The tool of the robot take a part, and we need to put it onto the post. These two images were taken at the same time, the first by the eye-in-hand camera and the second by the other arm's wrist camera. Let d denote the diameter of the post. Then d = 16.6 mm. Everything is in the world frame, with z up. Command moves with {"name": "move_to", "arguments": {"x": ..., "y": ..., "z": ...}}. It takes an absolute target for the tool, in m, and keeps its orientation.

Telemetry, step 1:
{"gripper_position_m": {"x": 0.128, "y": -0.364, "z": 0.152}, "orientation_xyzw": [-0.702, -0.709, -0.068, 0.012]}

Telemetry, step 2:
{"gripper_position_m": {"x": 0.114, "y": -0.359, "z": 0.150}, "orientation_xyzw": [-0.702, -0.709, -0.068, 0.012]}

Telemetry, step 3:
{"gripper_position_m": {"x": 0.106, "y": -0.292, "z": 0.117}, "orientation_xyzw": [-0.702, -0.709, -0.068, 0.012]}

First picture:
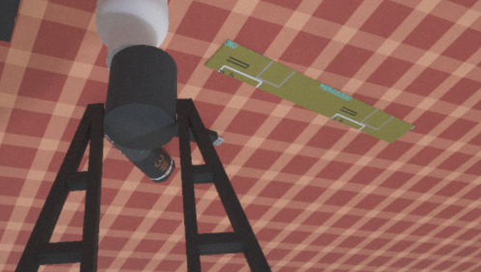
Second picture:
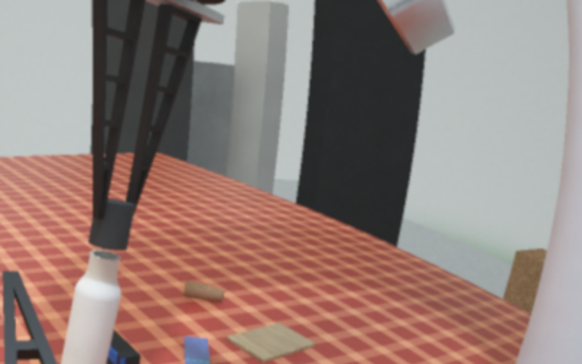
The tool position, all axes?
{"x": 0.106, "y": -0.292, "z": 0.117}
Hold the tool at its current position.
{"name": "move_to", "arguments": {"x": 0.106, "y": -0.292, "z": 0.117}}
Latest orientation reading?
[-0.702, -0.709, -0.068, 0.012]
